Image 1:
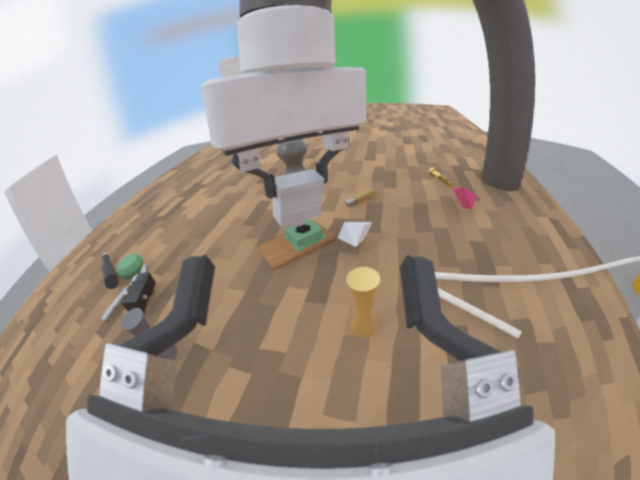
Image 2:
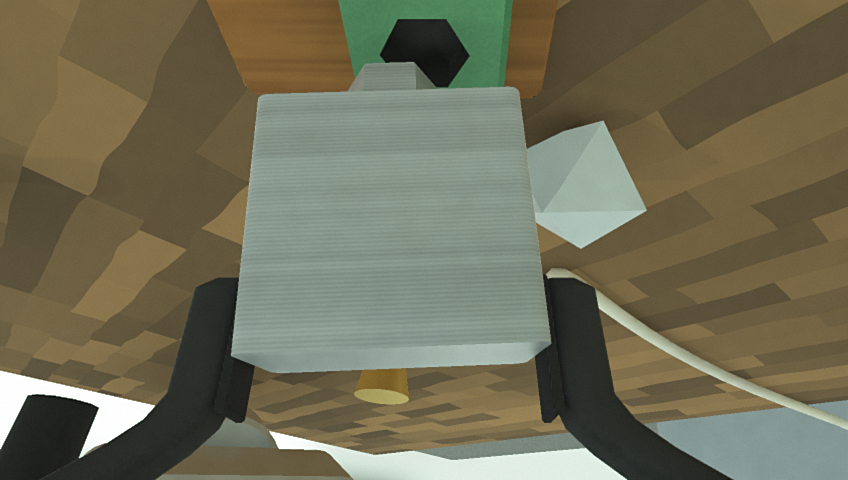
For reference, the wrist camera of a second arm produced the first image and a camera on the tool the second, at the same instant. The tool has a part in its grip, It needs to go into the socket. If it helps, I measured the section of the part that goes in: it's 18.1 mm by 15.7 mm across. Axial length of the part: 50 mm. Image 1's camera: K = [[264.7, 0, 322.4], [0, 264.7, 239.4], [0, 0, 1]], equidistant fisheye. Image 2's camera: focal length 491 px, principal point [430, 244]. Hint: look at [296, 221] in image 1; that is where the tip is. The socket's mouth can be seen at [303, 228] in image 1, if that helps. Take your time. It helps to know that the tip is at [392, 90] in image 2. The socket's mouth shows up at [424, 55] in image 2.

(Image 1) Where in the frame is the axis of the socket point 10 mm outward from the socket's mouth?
[301, 220]

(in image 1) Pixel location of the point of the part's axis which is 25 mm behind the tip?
[297, 201]

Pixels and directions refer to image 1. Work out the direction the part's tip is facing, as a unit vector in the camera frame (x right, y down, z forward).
[-0.08, 0.73, 0.68]

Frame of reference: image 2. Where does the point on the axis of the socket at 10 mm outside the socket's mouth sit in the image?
[420, 88]

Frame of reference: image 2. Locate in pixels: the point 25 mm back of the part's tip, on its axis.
[394, 209]

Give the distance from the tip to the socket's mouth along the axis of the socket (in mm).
11.2

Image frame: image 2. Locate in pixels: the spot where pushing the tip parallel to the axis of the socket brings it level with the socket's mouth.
[398, 53]

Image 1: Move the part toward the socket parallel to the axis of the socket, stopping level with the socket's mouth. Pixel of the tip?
[298, 230]

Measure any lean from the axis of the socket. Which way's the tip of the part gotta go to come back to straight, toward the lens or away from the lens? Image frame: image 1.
Toward

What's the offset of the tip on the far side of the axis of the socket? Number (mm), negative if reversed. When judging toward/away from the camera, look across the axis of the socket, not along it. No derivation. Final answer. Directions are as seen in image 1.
-1.5

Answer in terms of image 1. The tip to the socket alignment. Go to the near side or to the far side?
far side

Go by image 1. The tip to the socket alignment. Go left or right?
right

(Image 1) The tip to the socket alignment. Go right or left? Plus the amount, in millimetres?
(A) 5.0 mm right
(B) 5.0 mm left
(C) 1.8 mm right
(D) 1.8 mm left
A

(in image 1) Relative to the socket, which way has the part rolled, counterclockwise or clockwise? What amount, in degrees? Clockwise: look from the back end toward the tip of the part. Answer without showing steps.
3 degrees clockwise

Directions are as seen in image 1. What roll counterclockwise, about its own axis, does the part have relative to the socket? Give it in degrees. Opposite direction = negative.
-3

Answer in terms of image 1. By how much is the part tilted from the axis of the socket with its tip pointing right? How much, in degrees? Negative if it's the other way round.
-10

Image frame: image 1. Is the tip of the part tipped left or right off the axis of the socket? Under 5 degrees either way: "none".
left

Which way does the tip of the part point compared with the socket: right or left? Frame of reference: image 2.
Left

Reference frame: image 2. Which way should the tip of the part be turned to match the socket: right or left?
Right
